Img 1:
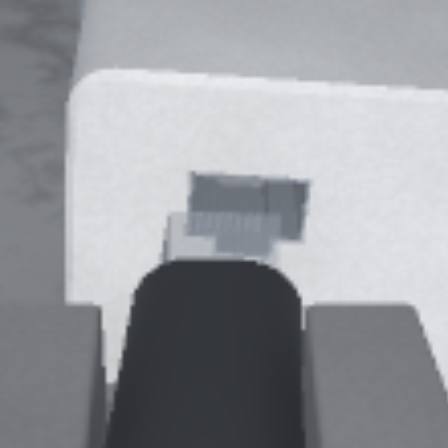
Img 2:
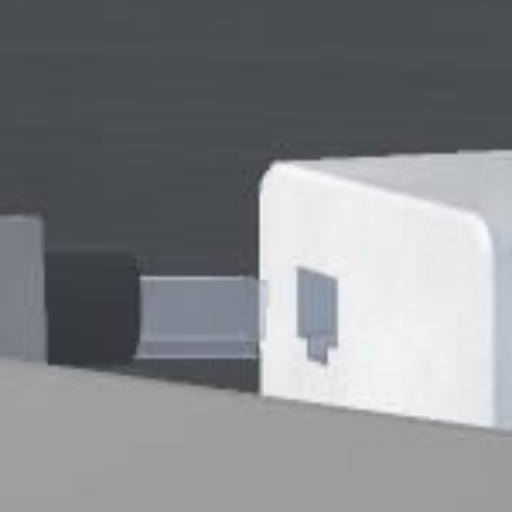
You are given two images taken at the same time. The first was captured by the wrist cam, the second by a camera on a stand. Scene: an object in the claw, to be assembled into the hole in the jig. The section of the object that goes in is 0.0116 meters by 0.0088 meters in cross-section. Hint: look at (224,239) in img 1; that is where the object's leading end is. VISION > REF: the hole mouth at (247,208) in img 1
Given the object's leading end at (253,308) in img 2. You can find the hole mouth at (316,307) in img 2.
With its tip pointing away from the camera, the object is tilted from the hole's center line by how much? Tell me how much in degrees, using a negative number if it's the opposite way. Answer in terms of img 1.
3
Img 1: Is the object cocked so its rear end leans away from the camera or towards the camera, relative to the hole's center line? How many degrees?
3° towards
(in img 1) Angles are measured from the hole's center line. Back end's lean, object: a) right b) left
b
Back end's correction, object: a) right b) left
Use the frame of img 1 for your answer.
a
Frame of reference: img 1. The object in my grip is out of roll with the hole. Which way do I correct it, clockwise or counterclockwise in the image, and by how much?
Clockwise, by 4°.
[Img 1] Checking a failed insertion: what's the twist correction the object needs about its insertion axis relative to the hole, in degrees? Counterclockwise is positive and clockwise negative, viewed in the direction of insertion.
-4°
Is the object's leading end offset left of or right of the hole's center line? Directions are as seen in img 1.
Left
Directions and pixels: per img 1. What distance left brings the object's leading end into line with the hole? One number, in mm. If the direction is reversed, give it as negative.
-2.6
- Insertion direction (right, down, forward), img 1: [0.00, -0.61, 0.79]
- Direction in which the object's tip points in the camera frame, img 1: [0.06, -0.57, 0.82]
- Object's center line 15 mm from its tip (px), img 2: (123,307)
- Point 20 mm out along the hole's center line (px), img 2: (147,317)
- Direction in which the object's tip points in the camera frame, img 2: [0.99, -0.01, 0.17]
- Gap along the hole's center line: 6.6 mm
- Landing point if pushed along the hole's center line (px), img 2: (308,304)
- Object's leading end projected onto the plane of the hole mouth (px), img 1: (223,206)
